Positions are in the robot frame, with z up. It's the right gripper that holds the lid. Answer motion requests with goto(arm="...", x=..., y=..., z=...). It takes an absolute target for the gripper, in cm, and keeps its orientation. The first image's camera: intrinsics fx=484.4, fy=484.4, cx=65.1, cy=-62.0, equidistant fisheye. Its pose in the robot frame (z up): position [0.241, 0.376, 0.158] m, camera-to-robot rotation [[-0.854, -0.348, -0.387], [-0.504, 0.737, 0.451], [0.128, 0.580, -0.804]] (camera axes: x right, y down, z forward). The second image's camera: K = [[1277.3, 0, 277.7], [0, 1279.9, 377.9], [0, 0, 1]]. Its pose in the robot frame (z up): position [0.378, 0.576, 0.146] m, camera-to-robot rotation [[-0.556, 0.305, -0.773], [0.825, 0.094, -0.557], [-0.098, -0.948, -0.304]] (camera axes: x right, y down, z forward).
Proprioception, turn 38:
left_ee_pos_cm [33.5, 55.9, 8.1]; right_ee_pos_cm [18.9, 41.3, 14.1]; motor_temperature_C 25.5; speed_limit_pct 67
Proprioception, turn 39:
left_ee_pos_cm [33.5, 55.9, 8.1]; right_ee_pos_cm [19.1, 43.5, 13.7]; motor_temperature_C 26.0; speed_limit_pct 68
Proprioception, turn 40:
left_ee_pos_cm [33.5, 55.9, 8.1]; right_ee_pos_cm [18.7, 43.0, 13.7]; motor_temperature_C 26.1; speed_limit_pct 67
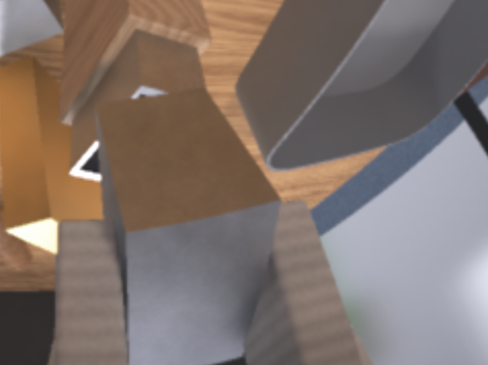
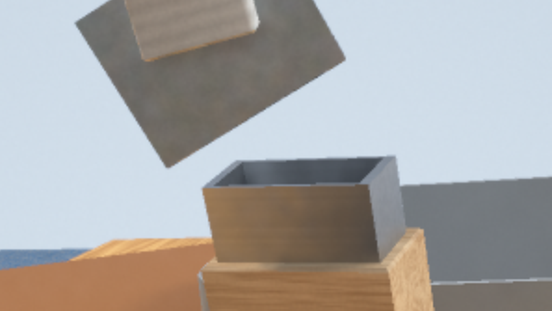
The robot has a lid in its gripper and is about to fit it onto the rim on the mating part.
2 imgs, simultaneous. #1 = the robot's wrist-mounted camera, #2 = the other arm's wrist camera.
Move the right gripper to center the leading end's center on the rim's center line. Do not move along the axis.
goto(arm="right", x=18.6, y=43.6, z=13.7)
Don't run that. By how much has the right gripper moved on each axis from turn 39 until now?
[-0.4, -0.5, 0.0]
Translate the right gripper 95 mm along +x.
goto(arm="right", x=28.2, y=43.0, z=13.7)
